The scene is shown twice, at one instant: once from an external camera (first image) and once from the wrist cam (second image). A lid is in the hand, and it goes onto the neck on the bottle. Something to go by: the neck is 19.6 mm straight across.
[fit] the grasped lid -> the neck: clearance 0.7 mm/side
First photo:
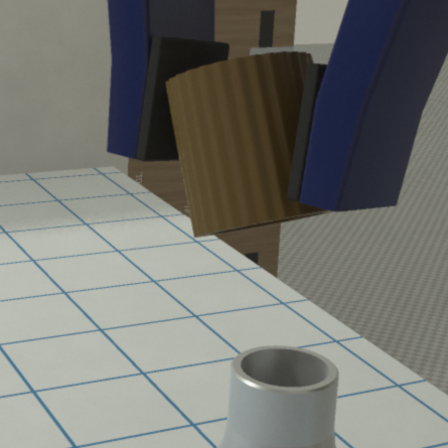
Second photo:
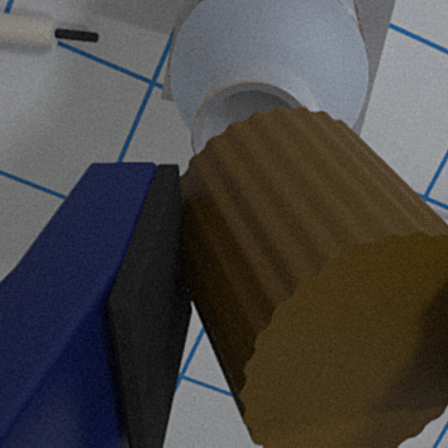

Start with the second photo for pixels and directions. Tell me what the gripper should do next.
Tilt the lid's back end 24.4 degrees to the left and 2.6 degrees nearer to the camera, pivoting on its leading end. Shift the lid 0.5 cm to the left and 0.2 cm further from the camera. Then slide it straight on.
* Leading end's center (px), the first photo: (268, 223)
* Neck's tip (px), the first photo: (284, 367)
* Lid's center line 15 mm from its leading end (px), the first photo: (252, 140)
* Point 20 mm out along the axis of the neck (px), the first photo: (292, 262)
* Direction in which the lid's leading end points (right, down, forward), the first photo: [0.18, 0.98, -0.10]
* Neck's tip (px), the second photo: (254, 139)
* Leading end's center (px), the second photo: (275, 205)
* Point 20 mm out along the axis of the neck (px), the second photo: (240, 193)
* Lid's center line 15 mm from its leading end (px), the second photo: (323, 276)
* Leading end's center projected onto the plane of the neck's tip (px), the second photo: (285, 132)
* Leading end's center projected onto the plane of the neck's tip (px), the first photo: (258, 360)
